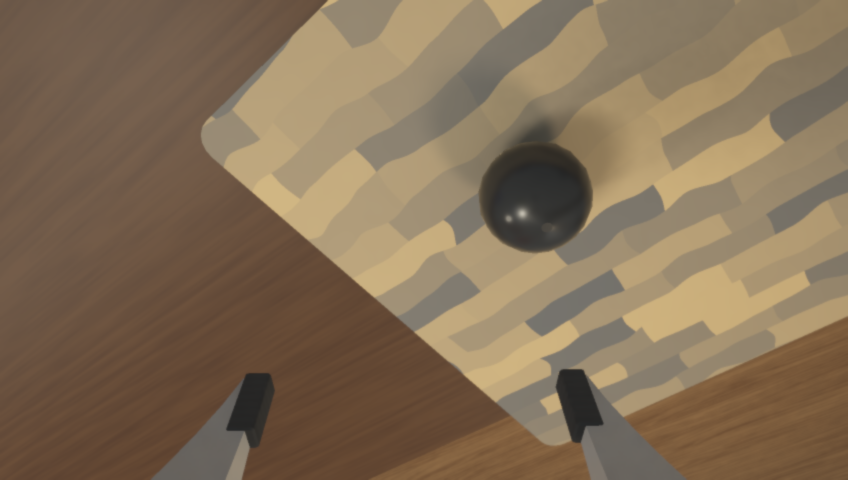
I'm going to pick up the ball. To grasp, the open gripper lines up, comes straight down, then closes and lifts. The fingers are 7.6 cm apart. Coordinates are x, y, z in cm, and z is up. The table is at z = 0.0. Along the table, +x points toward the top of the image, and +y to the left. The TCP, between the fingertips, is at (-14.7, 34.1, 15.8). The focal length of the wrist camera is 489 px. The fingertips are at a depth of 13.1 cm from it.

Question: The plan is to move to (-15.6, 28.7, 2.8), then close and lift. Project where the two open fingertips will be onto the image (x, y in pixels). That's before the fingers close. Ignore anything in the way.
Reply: (447, 184) and (598, 183)

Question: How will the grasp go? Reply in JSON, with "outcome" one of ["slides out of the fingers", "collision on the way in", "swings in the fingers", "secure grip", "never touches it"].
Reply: {"outcome": "secure grip"}
